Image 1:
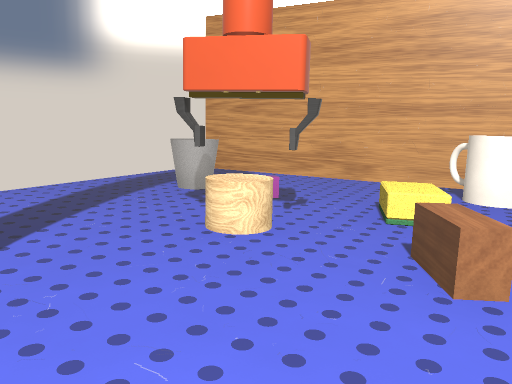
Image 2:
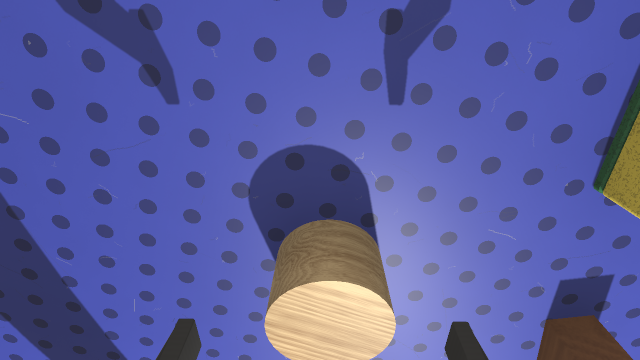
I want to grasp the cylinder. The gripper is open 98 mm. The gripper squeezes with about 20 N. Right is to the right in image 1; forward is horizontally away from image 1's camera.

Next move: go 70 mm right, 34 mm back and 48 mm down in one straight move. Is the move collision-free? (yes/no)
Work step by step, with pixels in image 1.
Path of the gripper's tip: (245, 148) to (311, 198)
Height above the table: 78 mm to 30 mm
After 54 mm, a finger hits the cylinder at (236, 175).
Answer: no
